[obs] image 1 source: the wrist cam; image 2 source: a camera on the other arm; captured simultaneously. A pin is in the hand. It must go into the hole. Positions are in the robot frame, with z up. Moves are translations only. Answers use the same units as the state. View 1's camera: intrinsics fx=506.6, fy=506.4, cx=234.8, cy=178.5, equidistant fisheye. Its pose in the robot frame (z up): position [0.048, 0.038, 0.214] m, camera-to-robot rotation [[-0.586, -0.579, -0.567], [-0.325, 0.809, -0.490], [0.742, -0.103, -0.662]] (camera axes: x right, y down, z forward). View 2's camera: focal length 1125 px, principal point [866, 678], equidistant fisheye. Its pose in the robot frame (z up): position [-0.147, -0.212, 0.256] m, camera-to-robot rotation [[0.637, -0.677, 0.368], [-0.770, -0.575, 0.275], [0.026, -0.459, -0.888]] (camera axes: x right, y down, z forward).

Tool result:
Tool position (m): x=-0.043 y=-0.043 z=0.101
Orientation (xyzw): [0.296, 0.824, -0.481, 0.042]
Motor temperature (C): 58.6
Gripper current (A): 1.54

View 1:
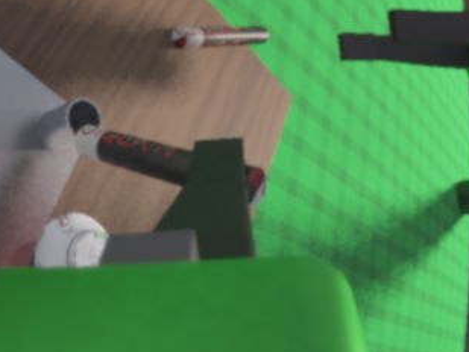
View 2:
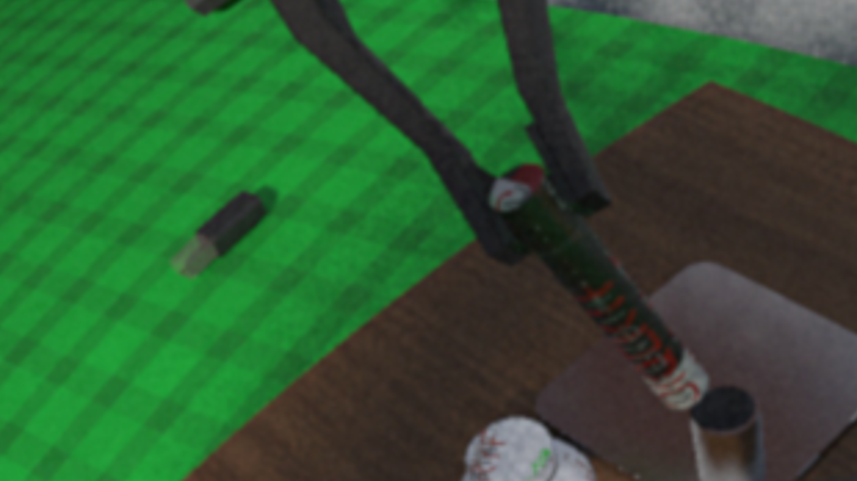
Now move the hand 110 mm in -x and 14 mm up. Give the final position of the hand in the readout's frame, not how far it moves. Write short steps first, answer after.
Now at x=-0.043 y=-0.043 z=0.101
Move by x=-0.110 y=0.000 z=0.014
x: -0.043 - 0.110 = -0.153
y: -0.043 + 0.000 = -0.043
z: 0.101 + 0.014 = 0.115
=> x=-0.153 y=-0.043 z=0.115
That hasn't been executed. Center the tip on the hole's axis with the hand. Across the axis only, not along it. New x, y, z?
x=-0.039 y=-0.053 z=0.101
